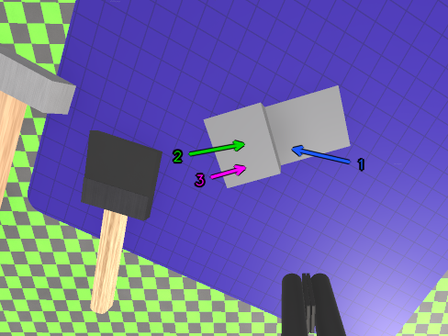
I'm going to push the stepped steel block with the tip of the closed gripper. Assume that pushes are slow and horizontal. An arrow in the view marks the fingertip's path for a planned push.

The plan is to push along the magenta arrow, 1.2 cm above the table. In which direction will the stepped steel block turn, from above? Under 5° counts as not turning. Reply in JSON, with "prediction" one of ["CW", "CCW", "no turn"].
{"prediction": "CCW"}

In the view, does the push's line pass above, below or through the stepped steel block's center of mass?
Below it

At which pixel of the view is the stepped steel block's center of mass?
[263, 140]
